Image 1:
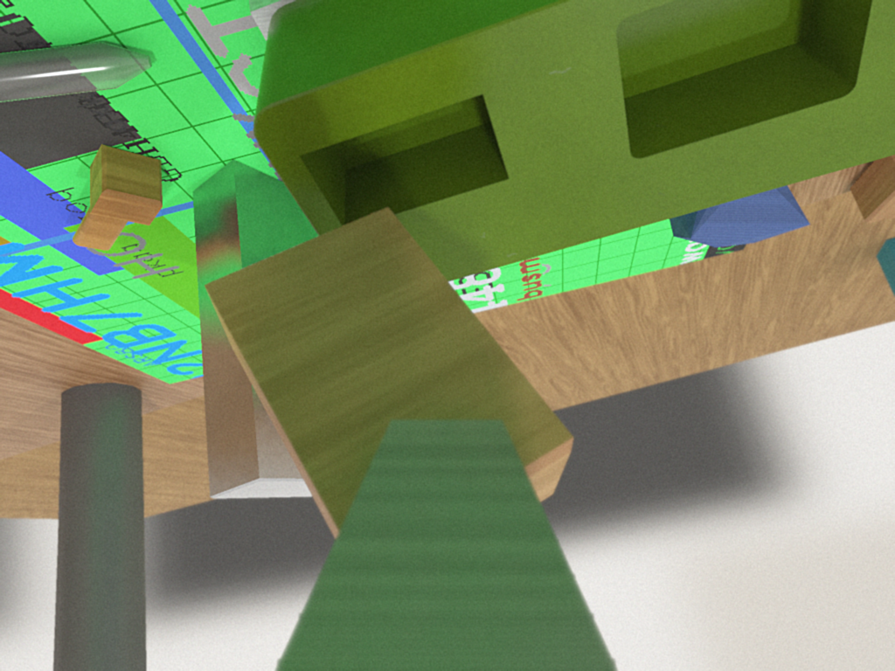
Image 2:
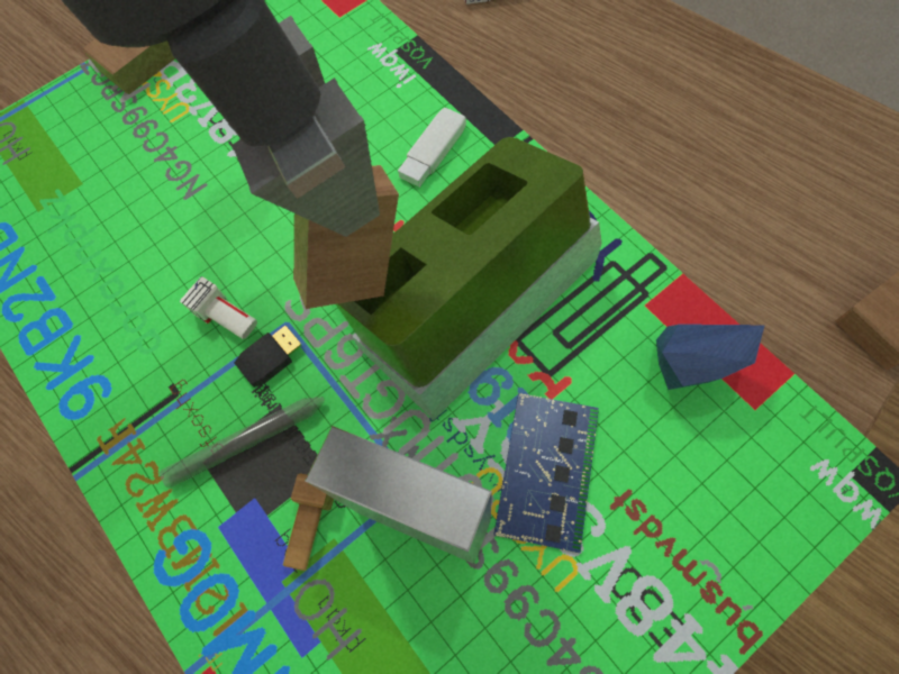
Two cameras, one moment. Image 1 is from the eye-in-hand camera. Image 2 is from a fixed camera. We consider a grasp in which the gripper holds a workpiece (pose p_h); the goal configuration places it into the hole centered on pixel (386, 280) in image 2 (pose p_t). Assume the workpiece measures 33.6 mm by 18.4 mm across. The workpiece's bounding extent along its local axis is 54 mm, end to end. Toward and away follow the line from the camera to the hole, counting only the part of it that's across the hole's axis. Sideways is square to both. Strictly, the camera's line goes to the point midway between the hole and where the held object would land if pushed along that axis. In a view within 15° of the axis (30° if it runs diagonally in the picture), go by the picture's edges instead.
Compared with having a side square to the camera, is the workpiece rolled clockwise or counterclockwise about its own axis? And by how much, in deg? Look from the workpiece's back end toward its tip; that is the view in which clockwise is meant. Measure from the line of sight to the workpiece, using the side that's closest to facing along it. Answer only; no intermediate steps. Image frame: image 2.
21 deg counterclockwise
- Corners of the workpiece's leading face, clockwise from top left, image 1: [210, 281], [379, 210], [384, 268], [234, 337]
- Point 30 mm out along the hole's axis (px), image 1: [417, 285]
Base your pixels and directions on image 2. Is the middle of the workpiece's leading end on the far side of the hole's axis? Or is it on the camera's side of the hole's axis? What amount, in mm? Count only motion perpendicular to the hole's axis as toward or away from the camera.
8 mm to the camera's side
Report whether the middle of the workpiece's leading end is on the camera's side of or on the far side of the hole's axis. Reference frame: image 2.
Camera's side
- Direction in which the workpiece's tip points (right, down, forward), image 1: [-0.54, -0.70, 0.47]
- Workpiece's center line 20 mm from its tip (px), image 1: [358, 354]
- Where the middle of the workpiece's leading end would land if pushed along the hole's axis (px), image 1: [309, 210]
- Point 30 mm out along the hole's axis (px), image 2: [361, 235]
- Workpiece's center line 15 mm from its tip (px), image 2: [340, 262]
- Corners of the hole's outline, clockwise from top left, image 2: [346, 295], [401, 247], [427, 264], [370, 315]
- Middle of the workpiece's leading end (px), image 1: [305, 274]
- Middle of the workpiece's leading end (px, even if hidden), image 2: [338, 289]
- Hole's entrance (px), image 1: [407, 167]
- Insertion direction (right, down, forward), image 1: [-0.09, -0.78, 0.62]
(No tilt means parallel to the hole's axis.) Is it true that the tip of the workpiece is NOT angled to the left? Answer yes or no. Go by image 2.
no
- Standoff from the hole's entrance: 17 mm
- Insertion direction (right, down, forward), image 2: [0.28, 0.56, 0.78]
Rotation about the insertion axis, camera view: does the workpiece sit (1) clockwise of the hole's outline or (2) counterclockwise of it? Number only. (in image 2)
1
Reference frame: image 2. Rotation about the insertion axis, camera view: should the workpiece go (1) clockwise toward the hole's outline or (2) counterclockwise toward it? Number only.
2
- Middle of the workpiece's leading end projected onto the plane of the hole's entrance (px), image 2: [354, 313]
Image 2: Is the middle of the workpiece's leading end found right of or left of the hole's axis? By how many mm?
20 mm left
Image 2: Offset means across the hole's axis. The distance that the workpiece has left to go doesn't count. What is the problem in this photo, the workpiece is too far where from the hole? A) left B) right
A
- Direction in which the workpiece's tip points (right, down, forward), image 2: [-0.18, 0.67, 0.72]
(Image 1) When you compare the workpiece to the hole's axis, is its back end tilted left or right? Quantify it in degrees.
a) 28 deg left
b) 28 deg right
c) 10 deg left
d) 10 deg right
b
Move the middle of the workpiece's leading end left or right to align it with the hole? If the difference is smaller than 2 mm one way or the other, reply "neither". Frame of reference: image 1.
Right
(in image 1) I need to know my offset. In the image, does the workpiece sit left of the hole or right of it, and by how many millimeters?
Left of it, 19 mm
